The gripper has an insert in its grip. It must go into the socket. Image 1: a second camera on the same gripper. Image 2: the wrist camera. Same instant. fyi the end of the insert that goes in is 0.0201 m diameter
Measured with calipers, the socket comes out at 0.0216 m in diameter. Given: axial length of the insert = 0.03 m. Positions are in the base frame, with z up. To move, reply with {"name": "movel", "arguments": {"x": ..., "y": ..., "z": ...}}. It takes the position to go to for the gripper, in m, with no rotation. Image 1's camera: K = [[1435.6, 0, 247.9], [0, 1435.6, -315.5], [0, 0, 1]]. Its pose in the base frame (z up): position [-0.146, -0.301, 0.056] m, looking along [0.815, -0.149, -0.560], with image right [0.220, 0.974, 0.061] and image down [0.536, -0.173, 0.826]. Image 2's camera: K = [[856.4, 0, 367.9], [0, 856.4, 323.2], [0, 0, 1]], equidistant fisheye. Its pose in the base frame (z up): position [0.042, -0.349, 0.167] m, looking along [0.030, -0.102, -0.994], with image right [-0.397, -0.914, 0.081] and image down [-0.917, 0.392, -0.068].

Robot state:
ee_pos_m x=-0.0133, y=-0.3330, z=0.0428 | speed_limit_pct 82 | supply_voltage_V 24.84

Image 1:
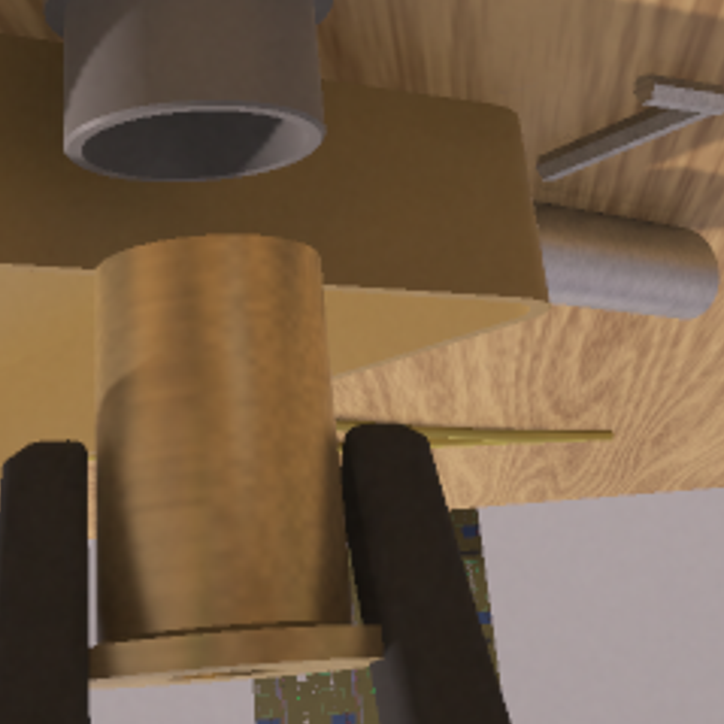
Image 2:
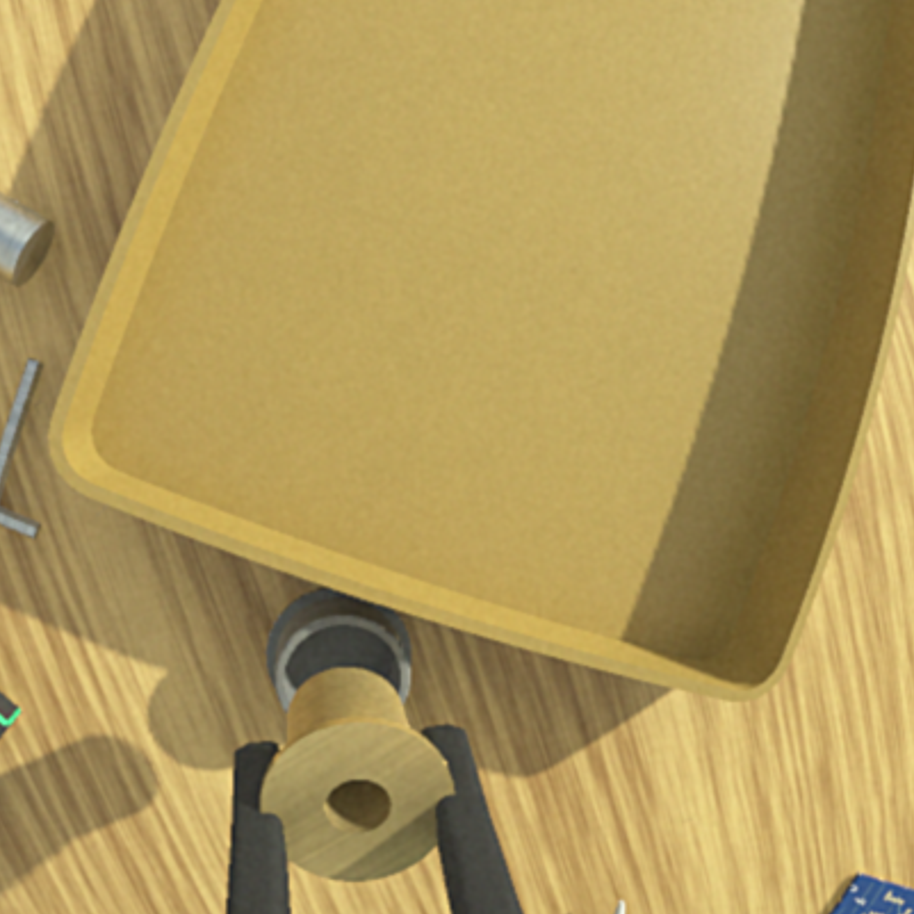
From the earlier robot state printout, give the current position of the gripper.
x=-0.0133, y=-0.3330, z=0.0428
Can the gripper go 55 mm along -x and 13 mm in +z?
{"name": "movel", "arguments": {"x": -0.0683, "y": -0.3330, "z": 0.0558}}
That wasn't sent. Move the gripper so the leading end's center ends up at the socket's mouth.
{"name": "movel", "arguments": {"x": -0.0103, "y": -0.3345, "z": 0.0311}}
